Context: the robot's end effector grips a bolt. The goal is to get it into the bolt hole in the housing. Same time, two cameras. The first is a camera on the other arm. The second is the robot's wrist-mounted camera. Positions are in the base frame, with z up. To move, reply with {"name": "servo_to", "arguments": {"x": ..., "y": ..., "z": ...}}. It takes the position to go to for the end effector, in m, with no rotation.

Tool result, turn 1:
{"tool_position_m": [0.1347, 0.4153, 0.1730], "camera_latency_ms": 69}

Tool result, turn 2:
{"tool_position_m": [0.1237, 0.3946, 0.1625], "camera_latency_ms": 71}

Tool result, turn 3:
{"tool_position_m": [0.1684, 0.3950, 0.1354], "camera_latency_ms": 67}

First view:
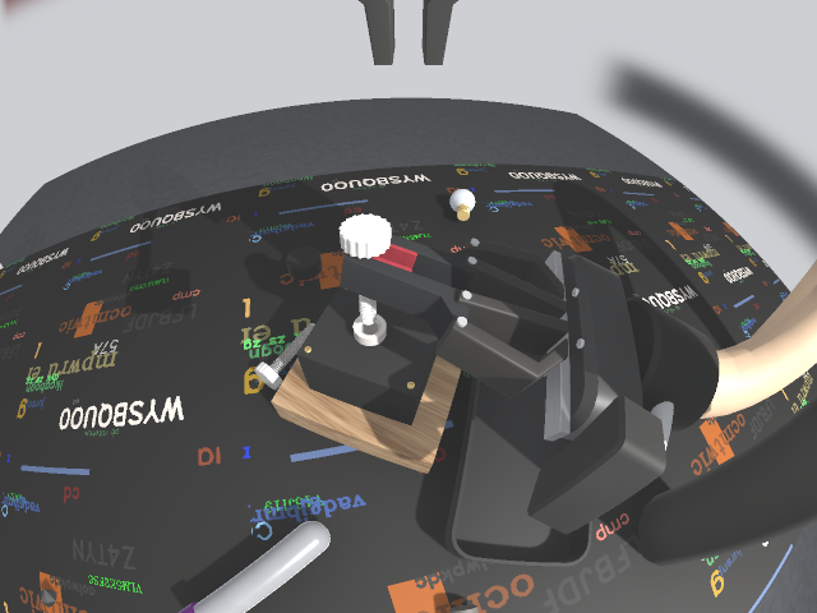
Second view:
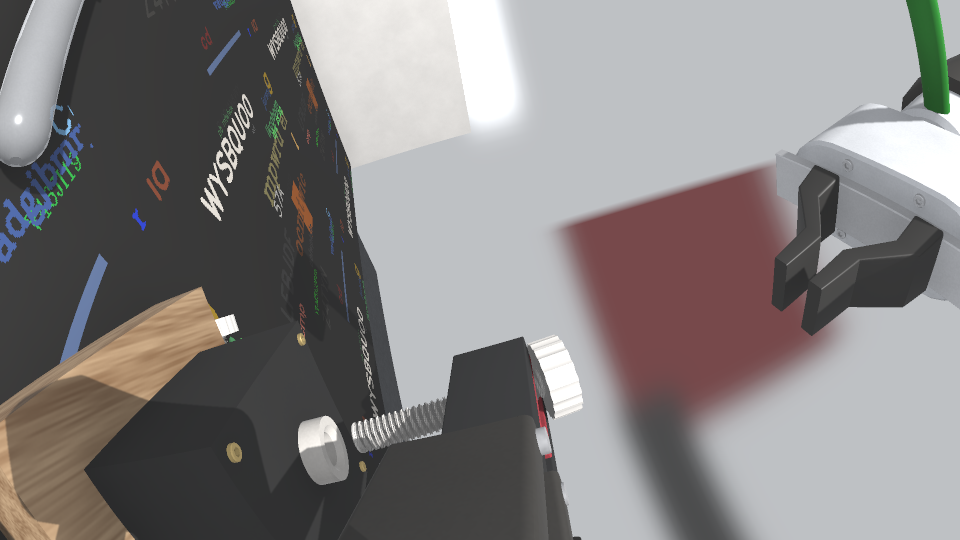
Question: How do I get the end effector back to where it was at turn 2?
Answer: {"name": "servo_to", "arguments": {"x": 0.1237, "y": 0.3946, "z": 0.1625}}
